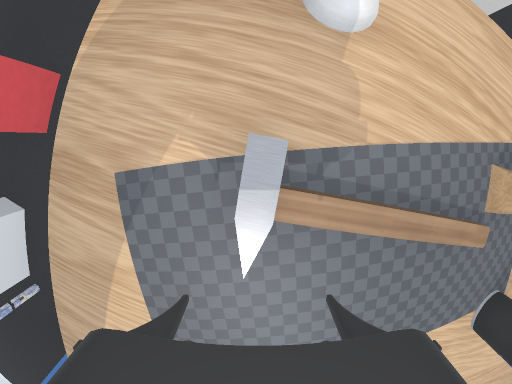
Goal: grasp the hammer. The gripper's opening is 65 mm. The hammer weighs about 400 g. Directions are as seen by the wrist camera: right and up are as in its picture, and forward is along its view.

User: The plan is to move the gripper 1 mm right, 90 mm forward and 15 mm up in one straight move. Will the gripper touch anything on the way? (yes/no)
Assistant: yes

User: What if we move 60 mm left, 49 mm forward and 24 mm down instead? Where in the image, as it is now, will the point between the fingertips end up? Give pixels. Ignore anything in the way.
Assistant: [172, 296]
